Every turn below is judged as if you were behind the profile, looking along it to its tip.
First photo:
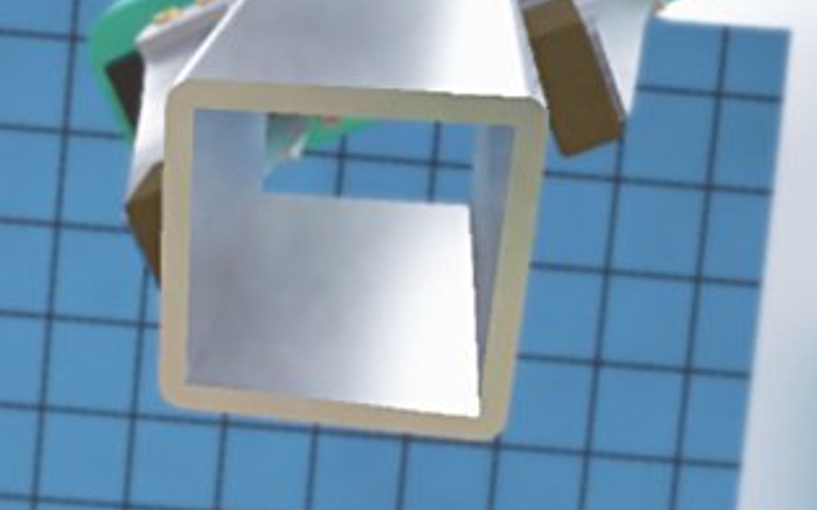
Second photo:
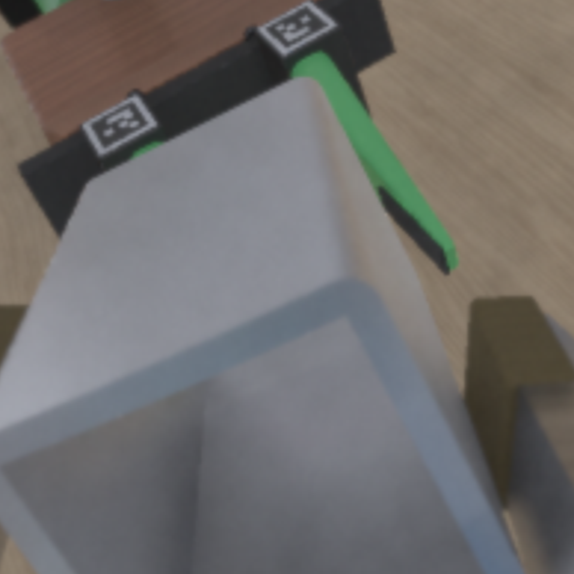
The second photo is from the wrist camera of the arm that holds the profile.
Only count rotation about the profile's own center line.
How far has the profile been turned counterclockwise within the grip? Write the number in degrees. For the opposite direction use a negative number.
26
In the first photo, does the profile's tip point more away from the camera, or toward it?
Toward
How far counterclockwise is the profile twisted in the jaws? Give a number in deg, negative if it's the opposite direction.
26
